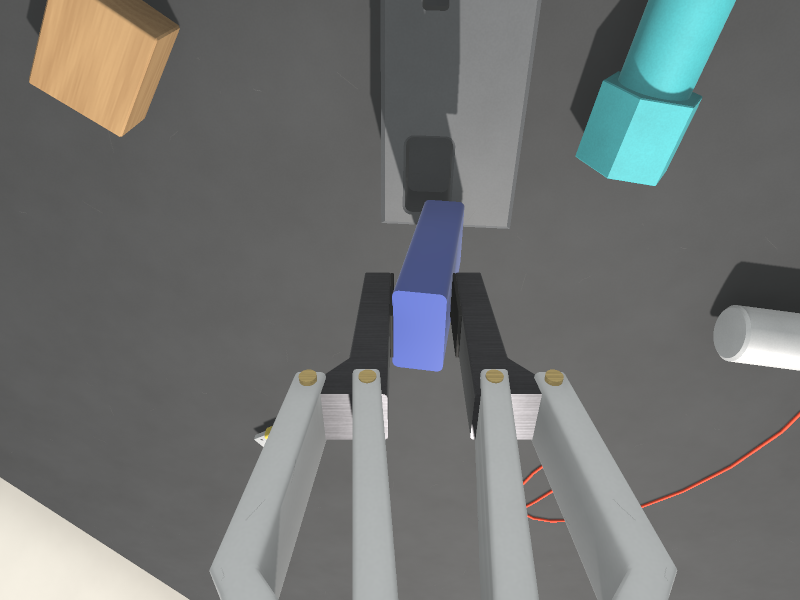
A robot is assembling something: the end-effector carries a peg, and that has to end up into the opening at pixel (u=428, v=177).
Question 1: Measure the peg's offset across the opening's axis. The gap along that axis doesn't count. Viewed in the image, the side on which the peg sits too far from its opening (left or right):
Right
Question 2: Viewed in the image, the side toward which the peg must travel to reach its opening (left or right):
Left
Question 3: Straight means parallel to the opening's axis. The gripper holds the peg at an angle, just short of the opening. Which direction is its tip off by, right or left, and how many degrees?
Right, 6 degrees
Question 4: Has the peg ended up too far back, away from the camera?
Yes
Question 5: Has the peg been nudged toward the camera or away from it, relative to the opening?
Away from it
